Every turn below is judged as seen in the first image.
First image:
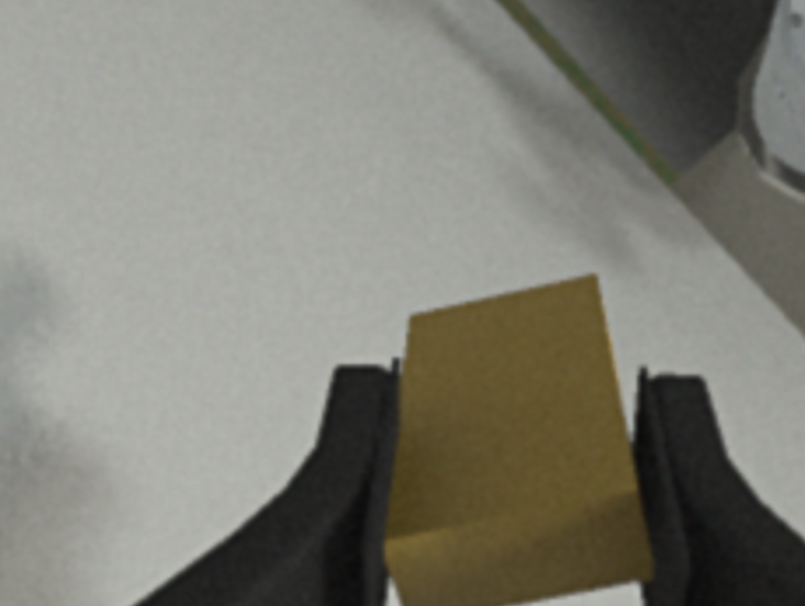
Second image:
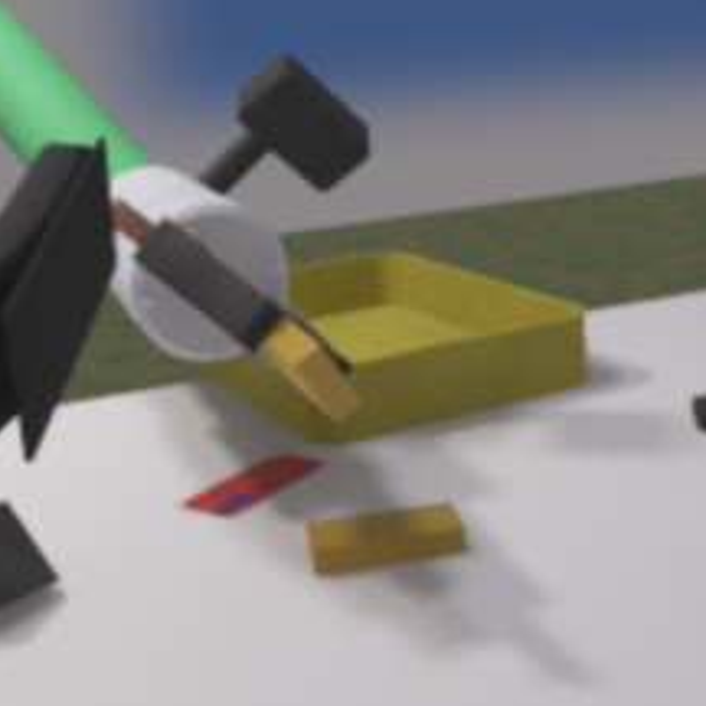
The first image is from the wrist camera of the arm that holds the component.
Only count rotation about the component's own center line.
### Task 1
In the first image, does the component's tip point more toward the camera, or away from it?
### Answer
away
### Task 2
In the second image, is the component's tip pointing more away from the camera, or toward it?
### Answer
toward
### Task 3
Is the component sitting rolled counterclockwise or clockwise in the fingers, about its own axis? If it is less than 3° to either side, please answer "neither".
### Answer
counterclockwise
